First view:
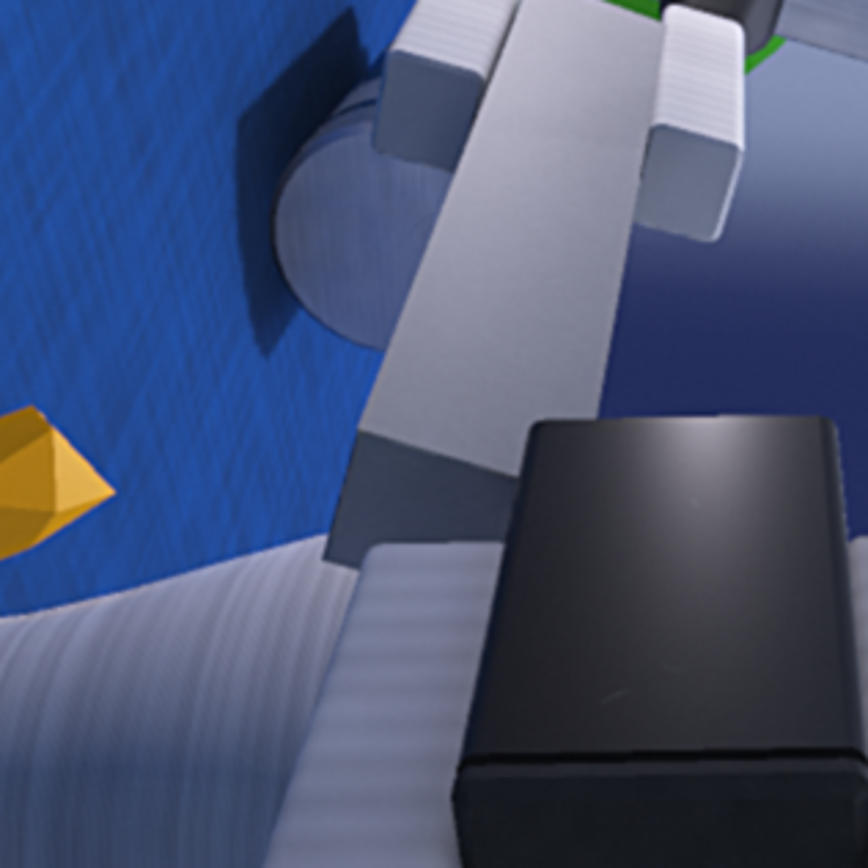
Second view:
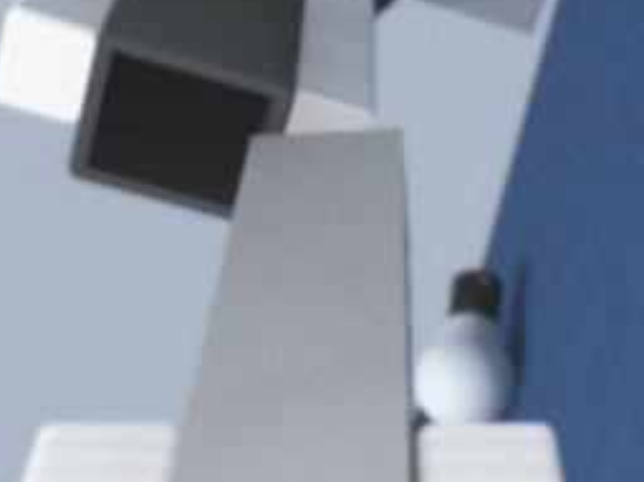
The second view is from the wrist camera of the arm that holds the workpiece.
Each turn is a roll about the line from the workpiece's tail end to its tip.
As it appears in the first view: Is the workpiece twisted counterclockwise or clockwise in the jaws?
Clockwise
